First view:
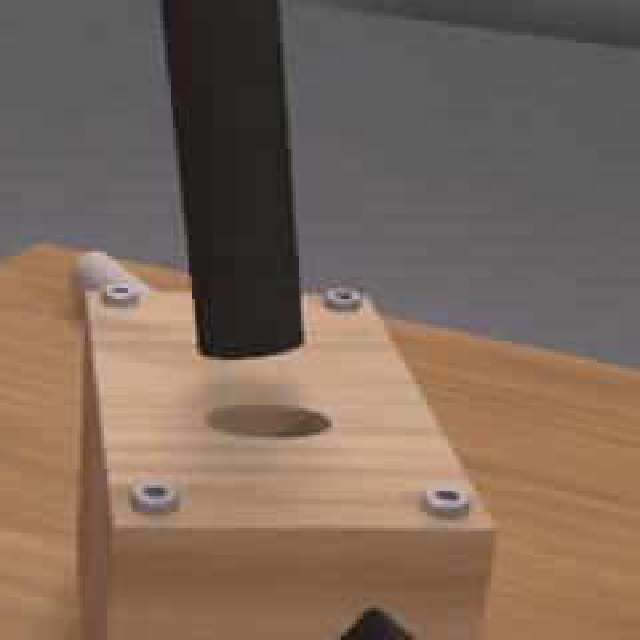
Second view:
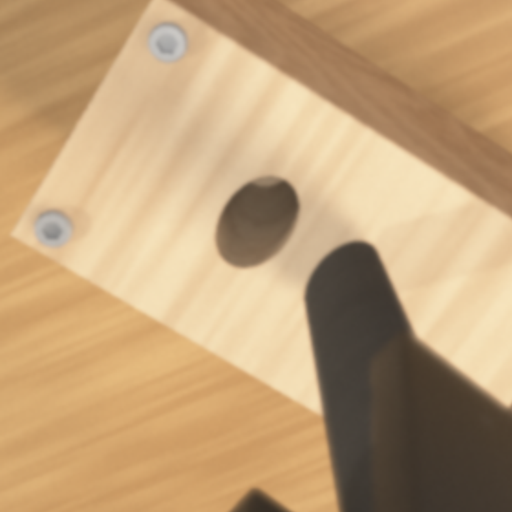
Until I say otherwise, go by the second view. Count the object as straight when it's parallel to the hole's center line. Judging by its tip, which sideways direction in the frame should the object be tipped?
Right
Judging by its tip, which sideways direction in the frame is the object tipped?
Left
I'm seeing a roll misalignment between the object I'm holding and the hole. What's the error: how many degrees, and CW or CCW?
7° CW
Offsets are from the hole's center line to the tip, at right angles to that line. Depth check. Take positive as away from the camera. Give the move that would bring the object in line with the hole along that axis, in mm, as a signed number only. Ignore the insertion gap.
-6
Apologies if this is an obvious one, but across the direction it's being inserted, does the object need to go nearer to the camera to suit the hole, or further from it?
nearer
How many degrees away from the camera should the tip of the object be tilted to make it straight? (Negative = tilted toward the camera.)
-9°
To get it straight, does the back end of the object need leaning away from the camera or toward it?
Away from the camera
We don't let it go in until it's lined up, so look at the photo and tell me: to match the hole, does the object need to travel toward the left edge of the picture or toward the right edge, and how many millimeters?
Toward the left edge, 15 mm
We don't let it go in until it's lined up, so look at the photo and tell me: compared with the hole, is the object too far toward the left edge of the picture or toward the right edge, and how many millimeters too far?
Toward the right edge, 15 mm
